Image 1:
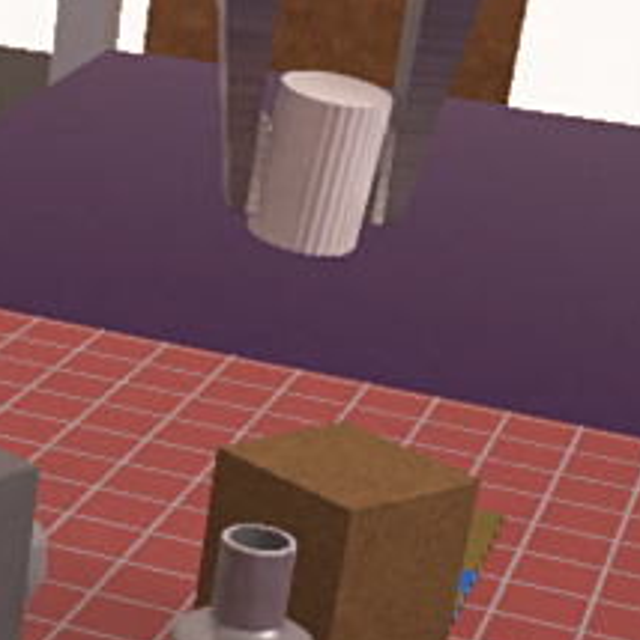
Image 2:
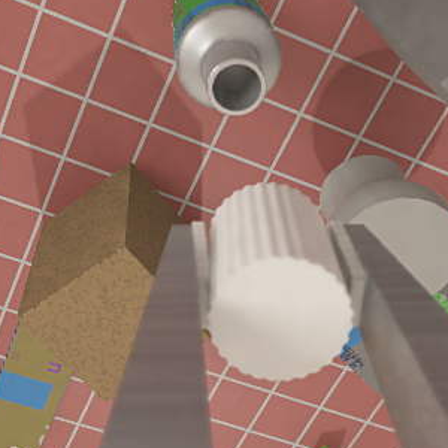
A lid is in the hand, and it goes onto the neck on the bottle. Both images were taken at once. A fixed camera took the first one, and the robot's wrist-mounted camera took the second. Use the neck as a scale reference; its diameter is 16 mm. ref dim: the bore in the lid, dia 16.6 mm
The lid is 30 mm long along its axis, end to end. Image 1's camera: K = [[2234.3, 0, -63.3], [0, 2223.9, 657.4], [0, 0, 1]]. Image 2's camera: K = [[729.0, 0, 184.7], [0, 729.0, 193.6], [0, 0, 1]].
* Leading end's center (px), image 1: [301, 234]
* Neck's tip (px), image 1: [259, 538]
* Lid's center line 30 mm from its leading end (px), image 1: [336, 90]
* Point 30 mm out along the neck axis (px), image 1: [280, 405]
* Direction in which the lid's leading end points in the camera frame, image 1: [-0.15, 0.85, 0.51]
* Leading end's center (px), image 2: [266, 236]
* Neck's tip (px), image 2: [236, 88]
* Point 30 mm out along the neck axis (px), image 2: [249, 131]
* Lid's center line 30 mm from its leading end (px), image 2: [279, 320]
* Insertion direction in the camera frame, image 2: [-0.03, -0.46, 0.89]
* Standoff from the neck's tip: 64 mm
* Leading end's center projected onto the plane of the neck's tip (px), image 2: [235, 115]
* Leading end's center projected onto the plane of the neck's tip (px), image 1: [255, 524]
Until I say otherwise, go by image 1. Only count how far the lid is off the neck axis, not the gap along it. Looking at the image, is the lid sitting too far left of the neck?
Yes
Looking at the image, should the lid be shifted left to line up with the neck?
No
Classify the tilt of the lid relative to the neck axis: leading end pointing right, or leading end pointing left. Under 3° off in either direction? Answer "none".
Left
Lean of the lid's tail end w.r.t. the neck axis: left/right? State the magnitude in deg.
Right, 5°
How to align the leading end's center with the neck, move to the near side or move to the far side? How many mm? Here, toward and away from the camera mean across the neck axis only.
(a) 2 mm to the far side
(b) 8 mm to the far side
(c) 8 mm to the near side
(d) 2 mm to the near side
c
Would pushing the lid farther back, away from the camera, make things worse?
Yes
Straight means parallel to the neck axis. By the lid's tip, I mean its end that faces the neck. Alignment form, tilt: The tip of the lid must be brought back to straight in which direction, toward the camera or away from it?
The tip must be brought back 4° toward the camera.
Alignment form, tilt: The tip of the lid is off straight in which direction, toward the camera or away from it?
The tip is off straight by 4° away from the camera.
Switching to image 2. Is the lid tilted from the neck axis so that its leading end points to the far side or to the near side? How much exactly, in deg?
Far side, 6°
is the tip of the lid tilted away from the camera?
yes
